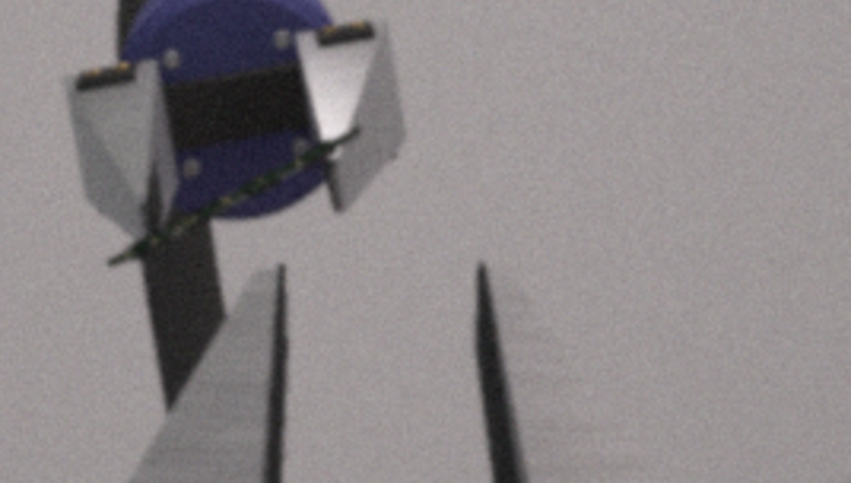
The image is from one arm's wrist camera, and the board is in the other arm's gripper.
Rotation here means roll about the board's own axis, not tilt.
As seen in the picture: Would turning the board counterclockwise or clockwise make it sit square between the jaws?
clockwise
